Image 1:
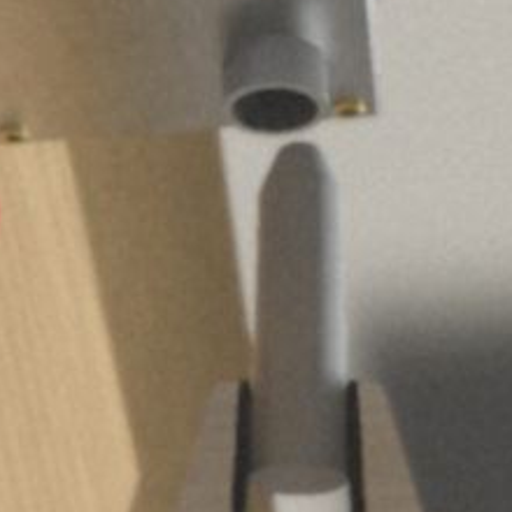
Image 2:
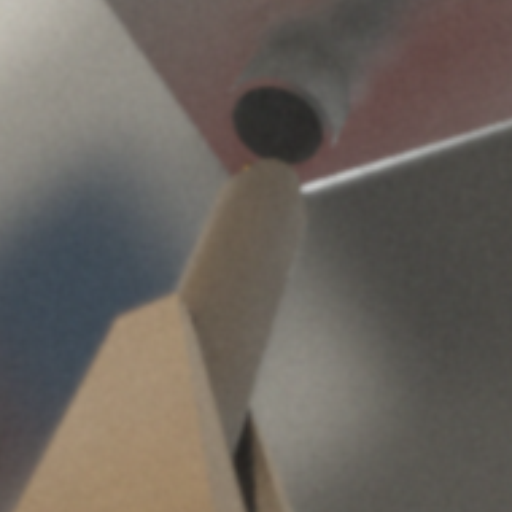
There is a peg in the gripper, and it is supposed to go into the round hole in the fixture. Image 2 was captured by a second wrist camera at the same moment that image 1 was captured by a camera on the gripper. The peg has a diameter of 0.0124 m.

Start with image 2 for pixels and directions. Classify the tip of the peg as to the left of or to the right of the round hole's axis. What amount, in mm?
3.1 mm right
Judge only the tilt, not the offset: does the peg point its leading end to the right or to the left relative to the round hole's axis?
left
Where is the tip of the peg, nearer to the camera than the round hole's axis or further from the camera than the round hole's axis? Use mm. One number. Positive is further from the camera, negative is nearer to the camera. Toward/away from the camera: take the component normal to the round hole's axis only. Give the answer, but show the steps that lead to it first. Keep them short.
Image 2: leading end at (273, 181), round hole at (277, 126)
Image 1: leading end at (300, 154), round hole at (275, 110)
Let g be the gap along the axis, d the offset away from image 2's camera, and s the offset to the right in image 2
s ≈ 3.1 mm
In image 2 it looks 6.7 mm out along the axis: 0.65 g + 0.76 d - 0.01 s = 6.7
In image 1 it looks 3.7 mm across the axis (right is positive): 0.66 d + 0.75 s = 3.7
Solving: g = 7.9 mm, d = 2.1 mm
So: +2.1
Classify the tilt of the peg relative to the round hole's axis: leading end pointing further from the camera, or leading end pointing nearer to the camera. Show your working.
Leading end at (273, 181)
30 mm back along its center line: (219, 322)
If it were straight, that would be at (192, 334)
The difference has a component of 21.1 px nearer to the camera
At about 5.43 px/mm, that's 21.1 / 5.43 = 3.9 mm
Its back end leans asin(3.9 / 30) = 7° that way, so its leading end points further from the camera
So: further
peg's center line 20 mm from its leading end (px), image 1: (299, 270)
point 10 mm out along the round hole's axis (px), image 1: (276, 168)
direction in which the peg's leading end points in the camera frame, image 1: [0.00, -0.84, 0.54]
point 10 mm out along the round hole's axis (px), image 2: (253, 169)
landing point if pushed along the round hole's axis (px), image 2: (291, 146)
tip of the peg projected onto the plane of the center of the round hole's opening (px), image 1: (299, 108)
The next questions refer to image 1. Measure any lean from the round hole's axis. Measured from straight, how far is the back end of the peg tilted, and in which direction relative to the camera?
8°, toward the camera
